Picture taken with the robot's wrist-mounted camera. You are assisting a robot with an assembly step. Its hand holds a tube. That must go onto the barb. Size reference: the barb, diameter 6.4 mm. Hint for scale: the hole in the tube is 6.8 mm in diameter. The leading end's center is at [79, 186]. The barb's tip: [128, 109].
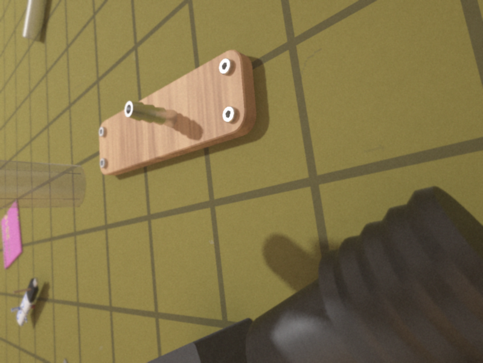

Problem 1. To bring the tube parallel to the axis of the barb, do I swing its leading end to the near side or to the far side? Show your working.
If it were straight, the tube would be seen about 69° from end-on
It's seen about 74° from end-on
Its tail end leans 74 - 69 = 5° to the far side, so its leading end points to the near side
=> Far side
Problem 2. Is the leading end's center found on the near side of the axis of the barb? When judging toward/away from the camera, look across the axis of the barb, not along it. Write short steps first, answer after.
Leading end at [79, 186], barb at [128, 109]
Gap along the axis ≈ 17.3 mm
Pushed straight on, it lands at [139, 187]
Its miss has a component of 18.7 px to the near side
Scale that way ≈ 1.65 px/mm
Offset = 18.7 / 1.65 = 11.3 mm
=> Yes
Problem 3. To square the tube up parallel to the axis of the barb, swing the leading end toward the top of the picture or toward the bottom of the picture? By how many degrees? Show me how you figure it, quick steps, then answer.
Leading end at [79, 186]
10 mm back along its center line: [35, 185]
If it were straight, that would be at [36, 185]
The difference has a component of 0.2 px toward the bottom of the picture
At about 4.15 px/mm, that's 0.2 / 4.15 = 0.0 mm
Its tail end leans asin(0.0 / 10) = 0° that way
=> 0°
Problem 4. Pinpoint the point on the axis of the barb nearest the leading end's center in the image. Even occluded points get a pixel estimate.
[71, 96]
